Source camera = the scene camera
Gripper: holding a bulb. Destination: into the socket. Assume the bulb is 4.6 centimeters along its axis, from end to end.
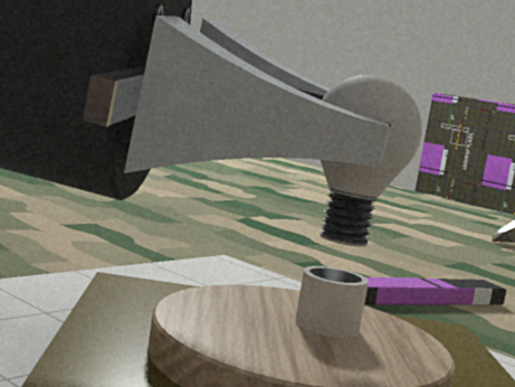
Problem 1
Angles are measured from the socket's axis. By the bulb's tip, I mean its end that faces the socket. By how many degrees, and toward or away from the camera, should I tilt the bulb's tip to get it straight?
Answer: 3 degrees, away from the camera.

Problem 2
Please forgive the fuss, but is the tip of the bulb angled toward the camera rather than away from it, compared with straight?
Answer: Yes

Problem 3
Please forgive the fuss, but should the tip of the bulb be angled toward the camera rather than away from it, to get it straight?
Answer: No

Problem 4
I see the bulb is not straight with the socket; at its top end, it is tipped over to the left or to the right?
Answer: It is tipped to the right.
